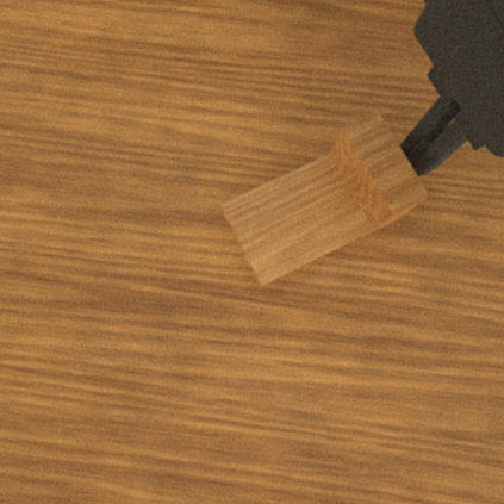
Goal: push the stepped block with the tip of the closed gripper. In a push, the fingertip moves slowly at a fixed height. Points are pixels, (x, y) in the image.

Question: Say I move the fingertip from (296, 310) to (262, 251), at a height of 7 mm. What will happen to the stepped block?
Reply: It slides, and turns clockwise by about 25° (seen from above).
